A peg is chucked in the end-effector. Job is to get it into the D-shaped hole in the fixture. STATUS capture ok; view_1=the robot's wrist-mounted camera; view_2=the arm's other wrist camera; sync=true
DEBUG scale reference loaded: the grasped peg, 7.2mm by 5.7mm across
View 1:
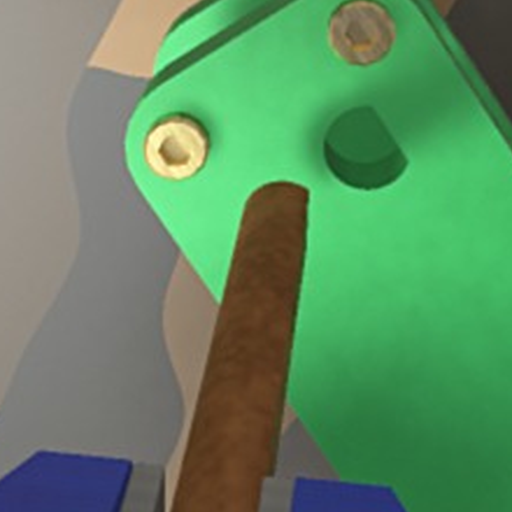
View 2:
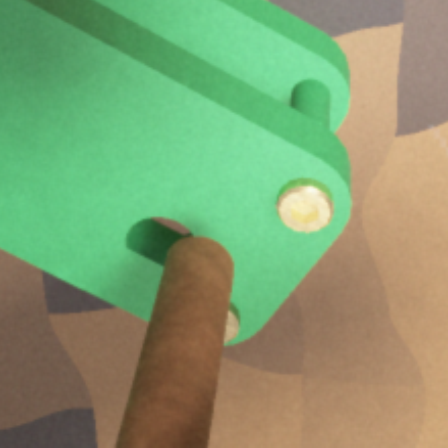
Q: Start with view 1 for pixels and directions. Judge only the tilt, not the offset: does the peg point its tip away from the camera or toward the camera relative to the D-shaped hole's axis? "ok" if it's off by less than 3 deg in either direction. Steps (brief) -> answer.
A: If it were straight, the peg would be seen about 25° from end-on
It's seen about 34° from end-on
Its rear end leans 34 - 25 = 9° away from the camera, so its tip points toward the camera
Final answer: toward

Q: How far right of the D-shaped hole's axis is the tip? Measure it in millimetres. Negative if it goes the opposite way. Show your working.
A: Tip at (284, 216), D-shaped hole at (367, 148)
Gap along the axis ≈ 8.9 mm
Pushed straight in, it lands at (286, 173)
Its miss has a component of 82.2 px left
Scale that way ≈ 10.7 px/mm
Offset = 82.2 / 10.7 = 7.7 mm
Final answer: -7.7

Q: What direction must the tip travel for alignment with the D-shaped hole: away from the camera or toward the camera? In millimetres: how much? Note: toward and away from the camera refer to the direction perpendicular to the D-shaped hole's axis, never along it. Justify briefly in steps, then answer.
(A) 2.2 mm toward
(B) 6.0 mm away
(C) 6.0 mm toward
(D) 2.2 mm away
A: View 1: tip at (284, 216), D-shaped hole at (367, 148)
View 2: tip at (199, 267), D-shaped hole at (161, 245)
Let g be the gap along the axis, d the offset away from view 1's camera, and s the offset to the right in view 1
s ≈ -7.7 mm
In view 1 it looks 4.8 mm out along the axis: 0.38 g + 0.92 d + 0.08 s = 4.8
In view 2 it looks 1.1 mm out along the axis: 0.68 g - 0.54 d + 0.49 s = 1.1
Solving: g = 8.9 mm, d = 2.2 mm
Final answer: A

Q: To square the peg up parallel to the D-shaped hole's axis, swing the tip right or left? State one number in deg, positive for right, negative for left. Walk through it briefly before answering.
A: Tip at (284, 216)
20 mm back along its center line: (254, 385)
If it were straight, that would be at (278, 348)
The difference has a component of 26.6 px left
At about 14.44 px/mm, that's 26.6 / 14.44 = 1.8 mm
Its rear end leans asin(1.8 / 20) = 5° that way, so its tip points right
Final answer: -5

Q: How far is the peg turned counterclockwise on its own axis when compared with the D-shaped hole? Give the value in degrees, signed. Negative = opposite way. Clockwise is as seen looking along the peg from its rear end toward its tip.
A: -35
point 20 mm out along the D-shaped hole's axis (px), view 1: (380, 251)
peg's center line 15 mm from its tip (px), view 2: (178, 366)
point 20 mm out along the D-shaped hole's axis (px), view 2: (126, 393)
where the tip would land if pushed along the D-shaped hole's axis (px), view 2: (209, 208)
